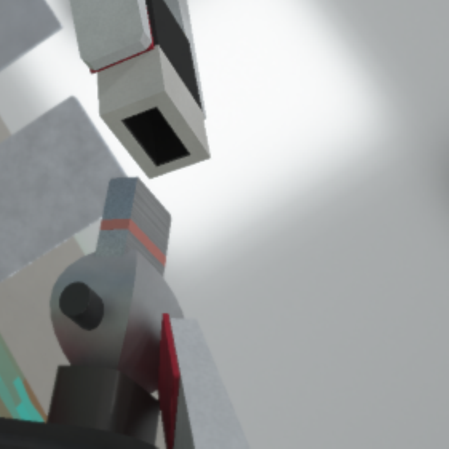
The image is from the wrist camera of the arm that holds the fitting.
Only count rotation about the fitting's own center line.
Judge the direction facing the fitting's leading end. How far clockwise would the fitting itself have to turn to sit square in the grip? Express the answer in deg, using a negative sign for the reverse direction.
-30.9
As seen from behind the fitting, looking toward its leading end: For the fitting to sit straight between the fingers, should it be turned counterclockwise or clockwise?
Clockwise
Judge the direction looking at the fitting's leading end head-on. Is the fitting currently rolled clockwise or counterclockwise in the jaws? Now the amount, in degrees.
Clockwise, 30.9°
